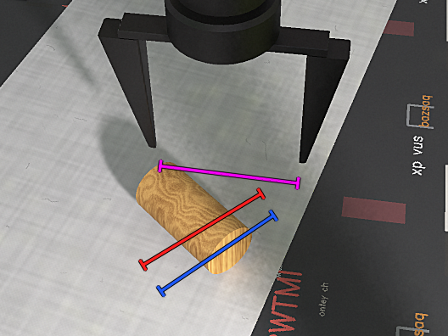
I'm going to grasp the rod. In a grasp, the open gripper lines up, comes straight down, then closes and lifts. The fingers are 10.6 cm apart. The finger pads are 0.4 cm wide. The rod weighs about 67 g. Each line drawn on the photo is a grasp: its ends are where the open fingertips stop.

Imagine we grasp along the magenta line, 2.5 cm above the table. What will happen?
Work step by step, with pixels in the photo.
Open fingertips: (160, 166) and (297, 183)
Way in: clear.
The fingers overlap it by 0.6 cm from their tips.
They only catch its edge, so the first finger pushes it aside.
Answer: A finger catches its edge, and pushes it aside.
